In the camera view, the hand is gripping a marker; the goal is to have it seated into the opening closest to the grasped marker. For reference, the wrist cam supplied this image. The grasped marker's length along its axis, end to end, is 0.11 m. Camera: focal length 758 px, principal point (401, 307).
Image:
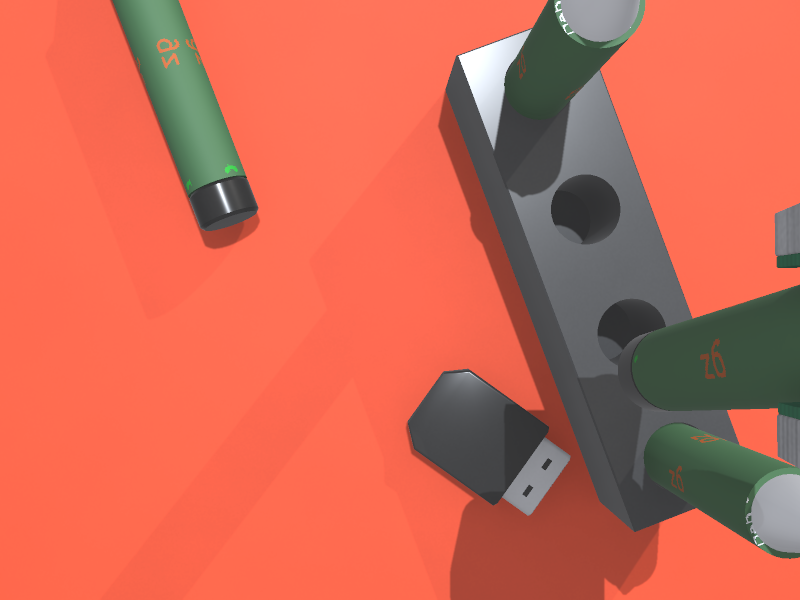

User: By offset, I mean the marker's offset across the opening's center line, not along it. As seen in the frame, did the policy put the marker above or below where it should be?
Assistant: Below

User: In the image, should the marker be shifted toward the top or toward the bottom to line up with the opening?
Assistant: Toward the top

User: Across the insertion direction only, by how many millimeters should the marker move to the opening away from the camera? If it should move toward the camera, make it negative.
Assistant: +3.8 mm

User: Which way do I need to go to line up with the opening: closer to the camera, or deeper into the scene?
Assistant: Deeper into the scene.

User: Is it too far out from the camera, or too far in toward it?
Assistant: Too far in toward the camera, 3.8 mm.

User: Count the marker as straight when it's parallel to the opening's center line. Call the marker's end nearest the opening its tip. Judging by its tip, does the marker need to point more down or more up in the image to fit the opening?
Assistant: up

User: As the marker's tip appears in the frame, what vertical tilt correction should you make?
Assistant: Tip tilted up
